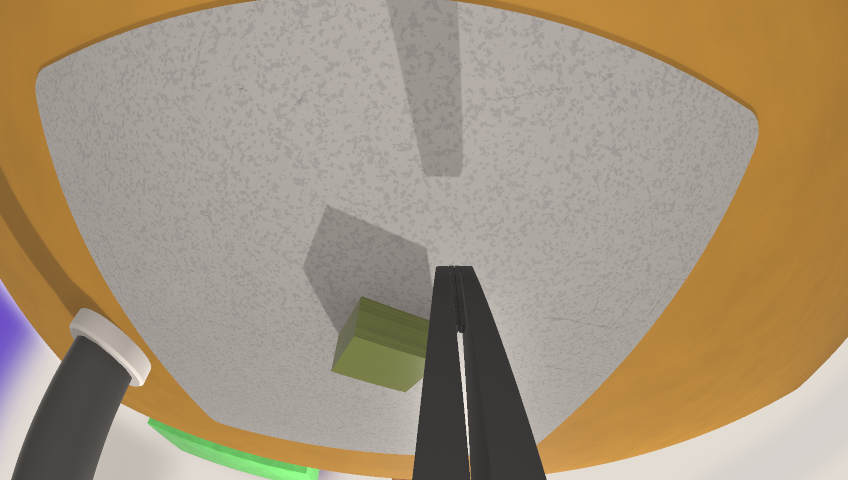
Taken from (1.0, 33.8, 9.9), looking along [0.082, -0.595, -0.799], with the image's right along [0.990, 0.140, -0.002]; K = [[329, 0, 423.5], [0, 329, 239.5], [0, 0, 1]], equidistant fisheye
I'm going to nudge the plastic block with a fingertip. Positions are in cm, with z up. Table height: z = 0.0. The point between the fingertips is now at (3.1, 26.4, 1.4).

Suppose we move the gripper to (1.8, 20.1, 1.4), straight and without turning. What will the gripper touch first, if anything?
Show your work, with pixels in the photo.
Path of the gripper's tip: (453, 270) to (400, 363)
Height above the table: 1.4 cm to 1.4 cm
After 3.7 cm, a finger hits the plastic block at (402, 352).
Answer: The plastic block
